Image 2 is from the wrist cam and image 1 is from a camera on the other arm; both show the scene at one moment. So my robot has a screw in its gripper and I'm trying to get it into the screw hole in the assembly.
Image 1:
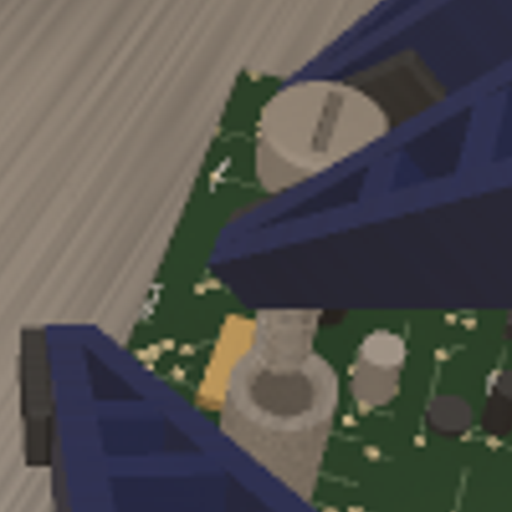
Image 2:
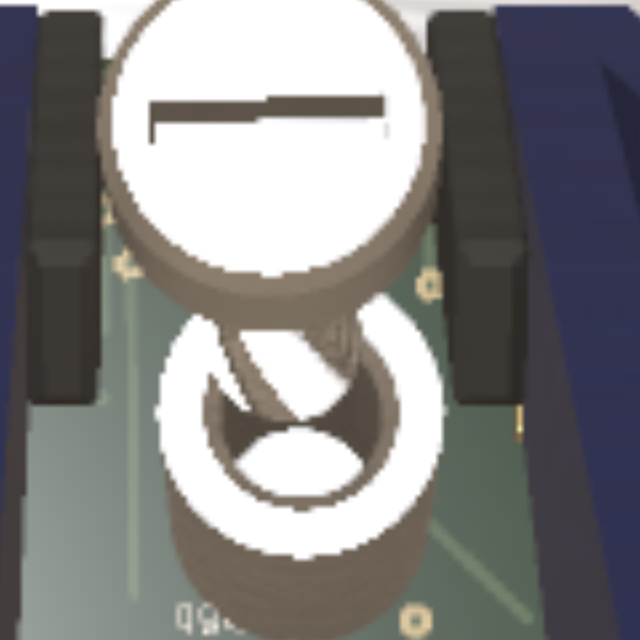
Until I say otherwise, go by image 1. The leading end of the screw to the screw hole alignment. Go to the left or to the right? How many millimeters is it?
0.9 mm right

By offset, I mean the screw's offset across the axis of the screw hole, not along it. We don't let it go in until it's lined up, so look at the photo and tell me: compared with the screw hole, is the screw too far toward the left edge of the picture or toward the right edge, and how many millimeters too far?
Toward the left edge, 0.9 mm

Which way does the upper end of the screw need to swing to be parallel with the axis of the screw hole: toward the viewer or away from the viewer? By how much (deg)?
1° away

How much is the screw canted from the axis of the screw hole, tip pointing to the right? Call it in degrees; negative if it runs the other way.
0
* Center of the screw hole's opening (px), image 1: [283, 386]
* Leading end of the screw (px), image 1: [280, 351]
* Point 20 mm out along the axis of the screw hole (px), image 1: [318, 231]
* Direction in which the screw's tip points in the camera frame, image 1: [0.01, 0.74, 0.68]
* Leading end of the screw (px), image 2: [286, 348]
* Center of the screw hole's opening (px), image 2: [301, 410]
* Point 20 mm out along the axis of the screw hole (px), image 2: [303, 263]
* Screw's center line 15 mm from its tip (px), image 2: [277, 233]
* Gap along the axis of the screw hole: 5.1 mm
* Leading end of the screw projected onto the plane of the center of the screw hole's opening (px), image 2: [286, 384]
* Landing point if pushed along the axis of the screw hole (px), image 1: [272, 387]

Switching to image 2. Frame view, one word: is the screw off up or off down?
up

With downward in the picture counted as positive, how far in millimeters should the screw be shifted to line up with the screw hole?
+0.9 mm
